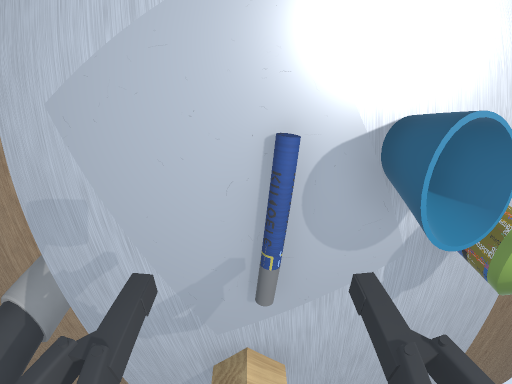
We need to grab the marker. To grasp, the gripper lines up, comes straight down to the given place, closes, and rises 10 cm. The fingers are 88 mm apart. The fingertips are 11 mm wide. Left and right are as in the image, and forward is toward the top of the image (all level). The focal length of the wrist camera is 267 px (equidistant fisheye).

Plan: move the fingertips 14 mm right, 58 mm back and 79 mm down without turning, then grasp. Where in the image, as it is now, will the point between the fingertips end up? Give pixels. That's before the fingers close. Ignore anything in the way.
(271, 274)

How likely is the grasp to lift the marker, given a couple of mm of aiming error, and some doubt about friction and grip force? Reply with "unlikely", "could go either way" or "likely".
could go either way

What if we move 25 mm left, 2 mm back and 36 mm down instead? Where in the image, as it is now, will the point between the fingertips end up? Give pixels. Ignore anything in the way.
(207, 246)

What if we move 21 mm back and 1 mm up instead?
(253, 319)
